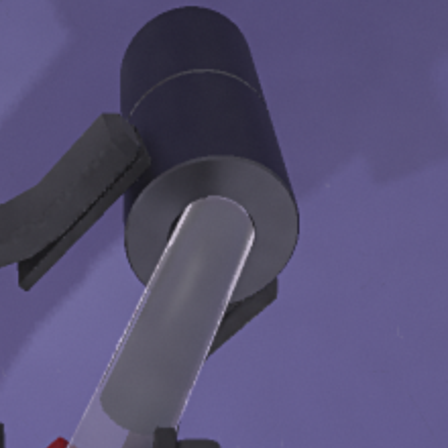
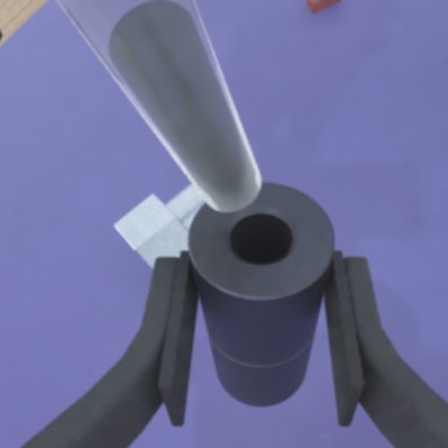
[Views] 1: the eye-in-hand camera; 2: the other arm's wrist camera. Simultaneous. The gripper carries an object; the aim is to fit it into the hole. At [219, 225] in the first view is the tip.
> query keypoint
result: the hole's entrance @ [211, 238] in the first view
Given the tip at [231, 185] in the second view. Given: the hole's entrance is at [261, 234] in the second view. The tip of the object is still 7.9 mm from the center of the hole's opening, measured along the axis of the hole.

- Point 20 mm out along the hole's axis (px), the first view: [223, 316]
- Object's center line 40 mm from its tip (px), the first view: [126, 430]
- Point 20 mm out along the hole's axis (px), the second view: [261, 152]
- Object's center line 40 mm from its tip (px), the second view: [137, 12]
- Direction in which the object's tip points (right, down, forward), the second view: [0.16, 0.23, 0.96]
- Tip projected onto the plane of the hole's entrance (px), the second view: [234, 214]
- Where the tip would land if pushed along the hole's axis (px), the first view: [214, 197]
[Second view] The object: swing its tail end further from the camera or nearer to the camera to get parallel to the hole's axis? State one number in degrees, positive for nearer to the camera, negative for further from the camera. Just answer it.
-19
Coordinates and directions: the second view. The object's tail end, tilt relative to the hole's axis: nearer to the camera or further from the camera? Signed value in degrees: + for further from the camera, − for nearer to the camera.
-19
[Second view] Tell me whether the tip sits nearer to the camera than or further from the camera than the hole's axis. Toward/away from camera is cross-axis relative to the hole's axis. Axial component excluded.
Further
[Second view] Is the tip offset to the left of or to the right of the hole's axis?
Left
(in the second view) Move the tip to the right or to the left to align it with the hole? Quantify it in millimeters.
Right, 5.0 mm
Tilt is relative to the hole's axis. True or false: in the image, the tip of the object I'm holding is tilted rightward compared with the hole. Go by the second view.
True
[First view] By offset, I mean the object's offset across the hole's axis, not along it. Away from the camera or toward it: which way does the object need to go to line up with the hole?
away
